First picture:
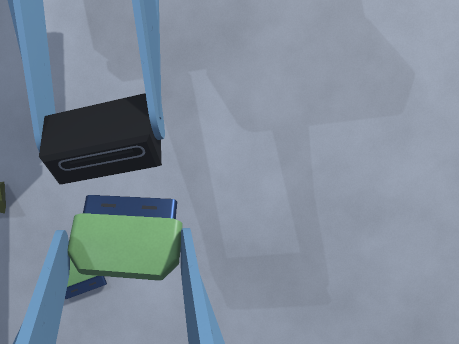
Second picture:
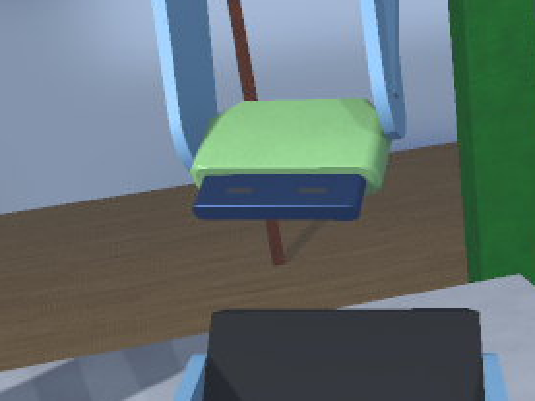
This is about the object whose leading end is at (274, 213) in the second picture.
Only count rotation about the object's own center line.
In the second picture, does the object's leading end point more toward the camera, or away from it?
Toward
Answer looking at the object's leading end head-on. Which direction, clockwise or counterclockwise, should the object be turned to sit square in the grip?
Counterclockwise
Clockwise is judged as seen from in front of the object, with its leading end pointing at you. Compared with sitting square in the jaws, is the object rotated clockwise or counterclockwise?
Clockwise
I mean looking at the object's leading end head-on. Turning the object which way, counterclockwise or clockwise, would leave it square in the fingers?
Counterclockwise
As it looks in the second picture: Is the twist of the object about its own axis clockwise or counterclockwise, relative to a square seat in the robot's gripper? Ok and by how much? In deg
Clockwise, 5.9°
